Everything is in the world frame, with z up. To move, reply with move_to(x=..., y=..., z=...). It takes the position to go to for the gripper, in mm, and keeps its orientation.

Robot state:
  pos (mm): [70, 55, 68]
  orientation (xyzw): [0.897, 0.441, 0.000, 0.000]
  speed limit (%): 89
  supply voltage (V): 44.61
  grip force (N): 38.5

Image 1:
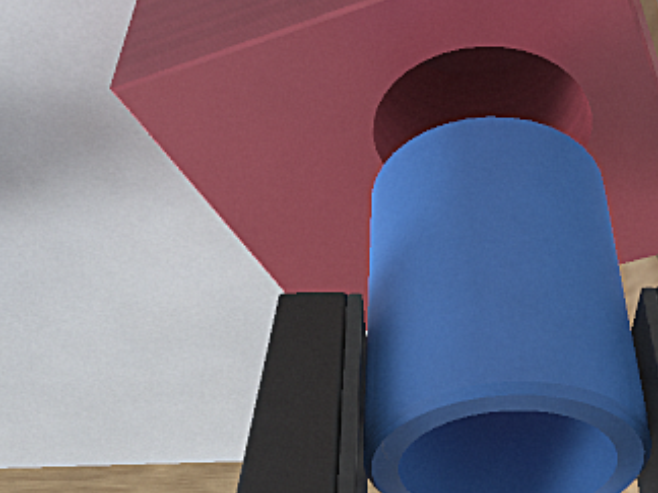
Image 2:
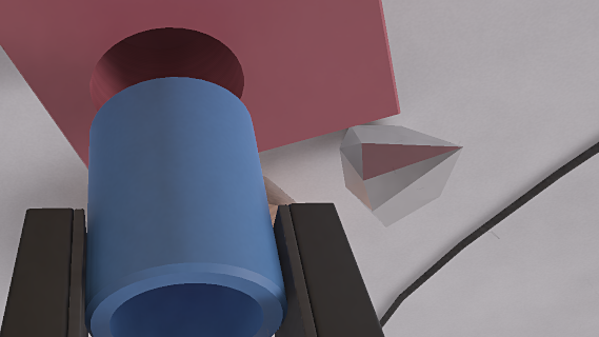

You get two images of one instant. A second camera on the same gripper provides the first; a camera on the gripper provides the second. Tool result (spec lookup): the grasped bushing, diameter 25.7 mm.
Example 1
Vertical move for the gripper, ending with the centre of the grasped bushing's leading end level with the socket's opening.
move_to(x=70, y=55, z=57)
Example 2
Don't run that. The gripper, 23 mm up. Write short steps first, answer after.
Now at [70, 55, 68]
Move by [0, 0, 23]
x: 70 + 0 = 70
y: 55 + 0 = 55
z: 68 + 23 = 91
Answer: move_to(x=70, y=55, z=91)
